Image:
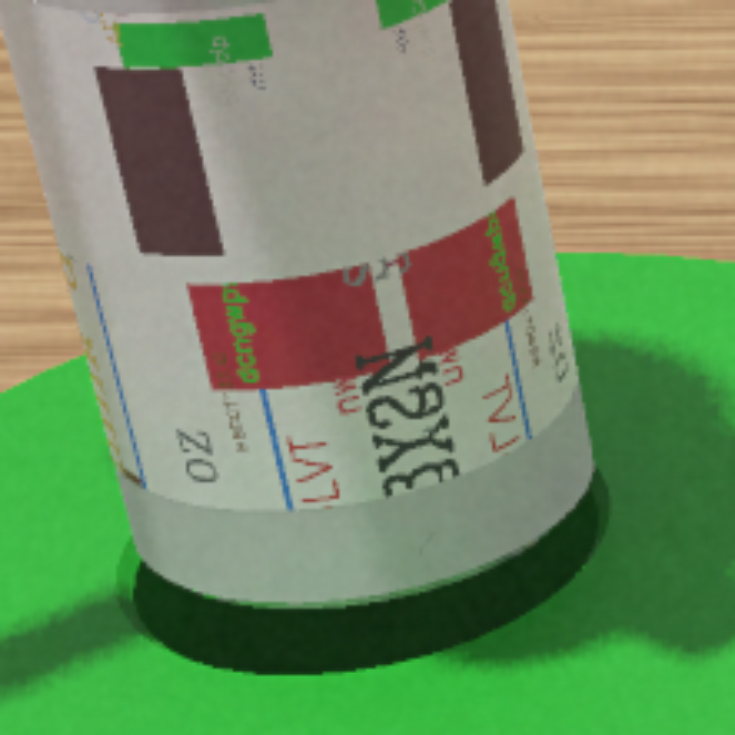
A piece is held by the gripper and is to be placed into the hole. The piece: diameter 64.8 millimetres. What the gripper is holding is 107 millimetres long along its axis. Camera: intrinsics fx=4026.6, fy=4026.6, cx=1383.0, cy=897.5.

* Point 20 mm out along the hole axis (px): (334, 416)
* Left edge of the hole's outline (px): (130, 588)
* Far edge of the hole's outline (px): (338, 430)
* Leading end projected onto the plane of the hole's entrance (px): (374, 532)
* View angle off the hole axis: 60°
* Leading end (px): (367, 505)
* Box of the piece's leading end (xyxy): [152, 411, 581, 608]
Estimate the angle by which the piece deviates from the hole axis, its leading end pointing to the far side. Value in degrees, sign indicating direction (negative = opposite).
-4
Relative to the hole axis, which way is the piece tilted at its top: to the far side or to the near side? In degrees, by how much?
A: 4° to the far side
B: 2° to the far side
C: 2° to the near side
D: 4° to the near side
A
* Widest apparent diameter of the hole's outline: 472 px
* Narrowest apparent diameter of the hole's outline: 231 px
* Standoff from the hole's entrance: 4.5 mm
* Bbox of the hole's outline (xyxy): [131, 420, 596, 667]
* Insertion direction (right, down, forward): [0.06, 0.80, 0.60]
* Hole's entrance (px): (364, 538)
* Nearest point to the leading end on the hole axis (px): (358, 511)
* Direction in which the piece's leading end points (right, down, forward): [0.06, 0.84, 0.54]
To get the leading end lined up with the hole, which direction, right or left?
Left
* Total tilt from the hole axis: 4°
